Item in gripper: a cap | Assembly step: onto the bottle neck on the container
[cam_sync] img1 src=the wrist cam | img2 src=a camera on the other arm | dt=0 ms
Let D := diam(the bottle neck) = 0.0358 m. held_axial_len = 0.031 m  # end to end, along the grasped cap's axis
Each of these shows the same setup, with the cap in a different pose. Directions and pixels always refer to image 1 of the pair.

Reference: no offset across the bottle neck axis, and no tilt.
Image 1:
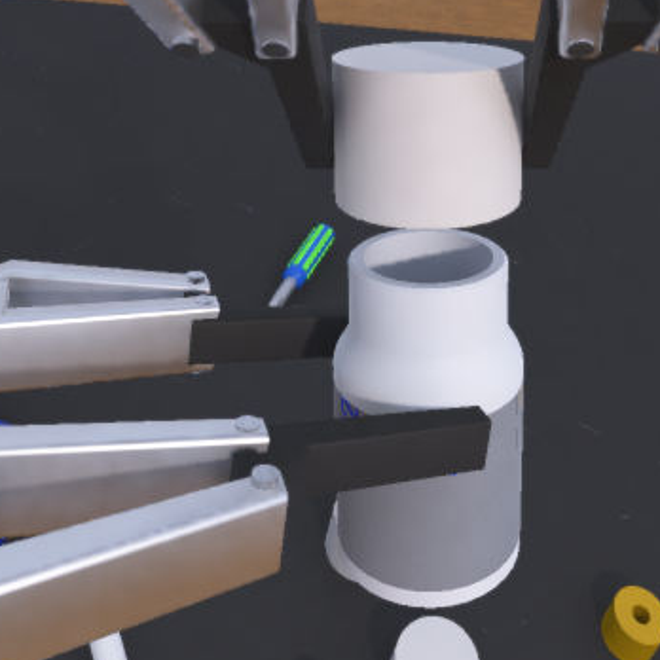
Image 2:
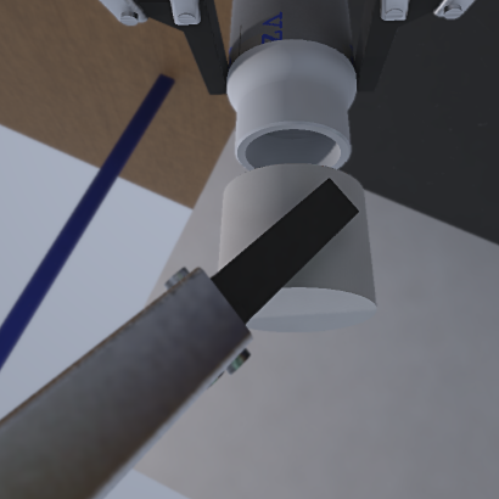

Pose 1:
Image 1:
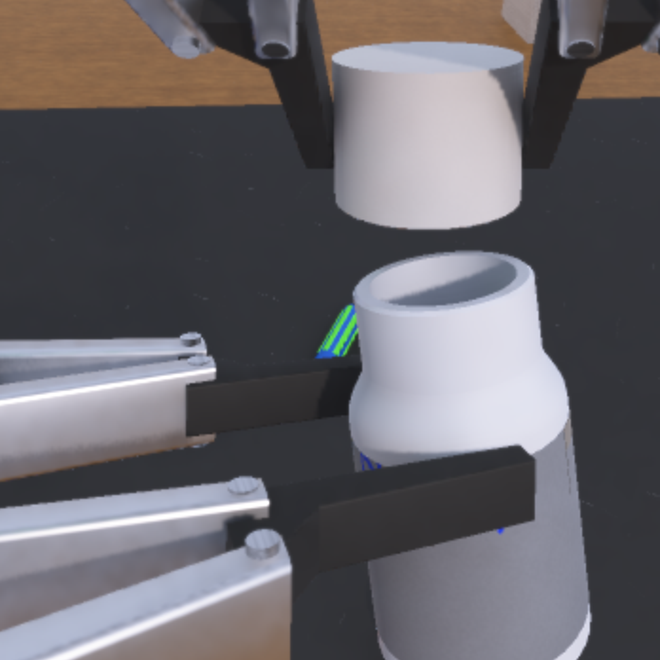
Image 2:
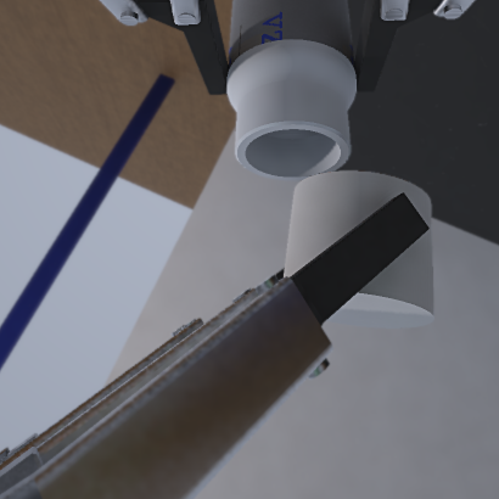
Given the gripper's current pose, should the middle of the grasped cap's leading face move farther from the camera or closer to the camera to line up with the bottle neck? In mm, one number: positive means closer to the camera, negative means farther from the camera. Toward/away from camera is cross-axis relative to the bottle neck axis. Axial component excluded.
21.3
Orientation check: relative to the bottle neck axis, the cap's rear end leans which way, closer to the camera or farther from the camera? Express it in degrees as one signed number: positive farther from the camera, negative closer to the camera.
-6
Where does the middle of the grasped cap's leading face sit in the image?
[427, 196]
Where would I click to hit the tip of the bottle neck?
[442, 278]

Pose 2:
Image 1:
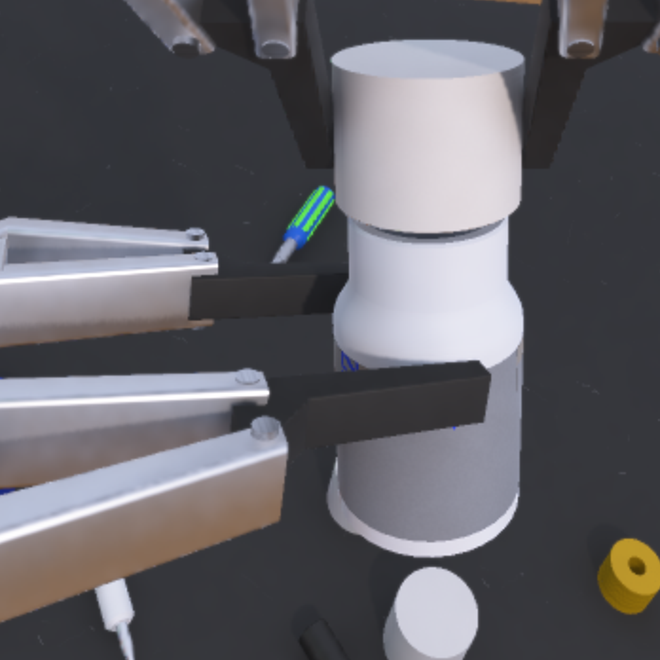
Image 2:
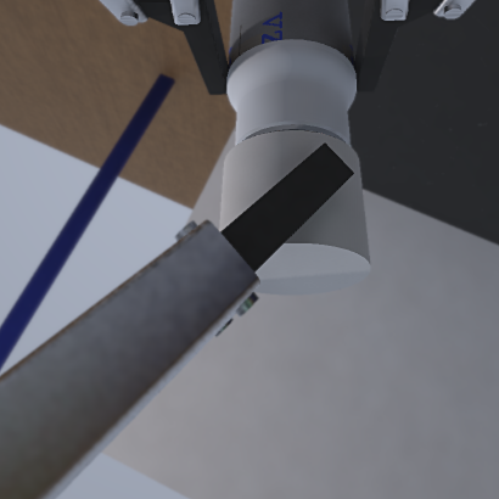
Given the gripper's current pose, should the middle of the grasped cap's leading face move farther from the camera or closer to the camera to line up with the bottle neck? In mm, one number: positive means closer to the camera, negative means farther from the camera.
-0.5
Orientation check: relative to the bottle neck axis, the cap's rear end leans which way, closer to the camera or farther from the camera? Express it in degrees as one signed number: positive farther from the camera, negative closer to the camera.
0
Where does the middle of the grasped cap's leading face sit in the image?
[427, 196]
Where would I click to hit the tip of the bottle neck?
[427, 211]
